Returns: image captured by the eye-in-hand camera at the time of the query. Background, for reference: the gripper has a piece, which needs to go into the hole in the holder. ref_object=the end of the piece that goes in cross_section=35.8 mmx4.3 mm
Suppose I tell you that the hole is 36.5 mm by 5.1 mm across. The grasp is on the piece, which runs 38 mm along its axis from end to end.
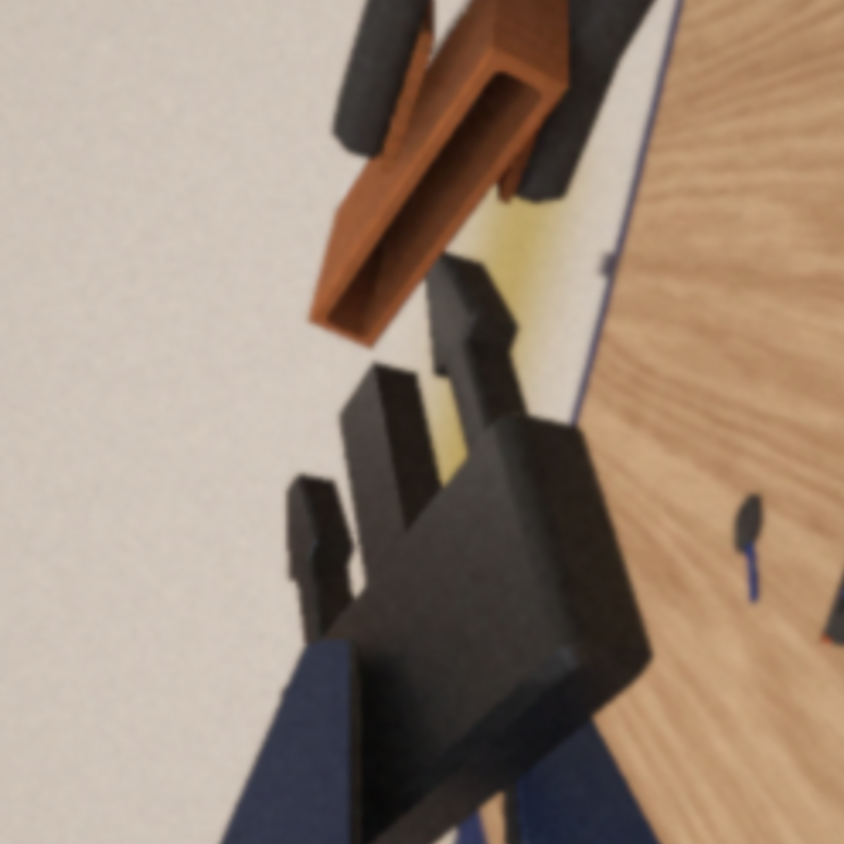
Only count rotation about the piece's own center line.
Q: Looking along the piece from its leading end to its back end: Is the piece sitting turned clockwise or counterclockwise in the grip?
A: Counterclockwise
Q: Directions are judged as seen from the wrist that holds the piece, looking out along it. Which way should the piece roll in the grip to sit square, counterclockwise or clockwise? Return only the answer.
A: Counterclockwise
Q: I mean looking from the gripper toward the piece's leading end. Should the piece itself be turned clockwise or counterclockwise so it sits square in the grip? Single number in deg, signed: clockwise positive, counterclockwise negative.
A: -26
